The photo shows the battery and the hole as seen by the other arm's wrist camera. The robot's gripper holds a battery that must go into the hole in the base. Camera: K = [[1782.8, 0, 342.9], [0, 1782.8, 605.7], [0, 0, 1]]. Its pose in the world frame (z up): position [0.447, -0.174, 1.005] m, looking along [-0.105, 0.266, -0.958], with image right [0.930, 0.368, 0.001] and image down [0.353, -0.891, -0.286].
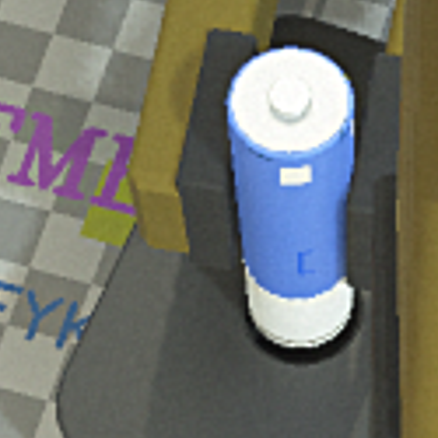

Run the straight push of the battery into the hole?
Yes. It's lined up and straight, so push it straight in.
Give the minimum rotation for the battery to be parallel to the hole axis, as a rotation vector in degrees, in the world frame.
[0, 0, 0]
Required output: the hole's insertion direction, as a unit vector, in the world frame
[0.00, 0.00, -1.00]
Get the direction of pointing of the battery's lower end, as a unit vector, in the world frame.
[0.00, 0.00, -1.00]
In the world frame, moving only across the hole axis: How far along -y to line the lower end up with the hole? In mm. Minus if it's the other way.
0.2
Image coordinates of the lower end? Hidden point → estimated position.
(300,301)
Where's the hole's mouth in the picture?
(301,308)
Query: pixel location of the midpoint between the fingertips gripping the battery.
(287,241)
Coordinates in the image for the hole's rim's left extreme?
(244,310)
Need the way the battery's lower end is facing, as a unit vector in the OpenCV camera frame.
[0.00, 0.29, 0.96]
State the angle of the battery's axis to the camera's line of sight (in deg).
26°
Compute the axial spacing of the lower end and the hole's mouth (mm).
1.5 mm
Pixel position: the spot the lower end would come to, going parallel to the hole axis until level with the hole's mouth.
(300,306)
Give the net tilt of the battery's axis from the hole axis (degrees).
0°
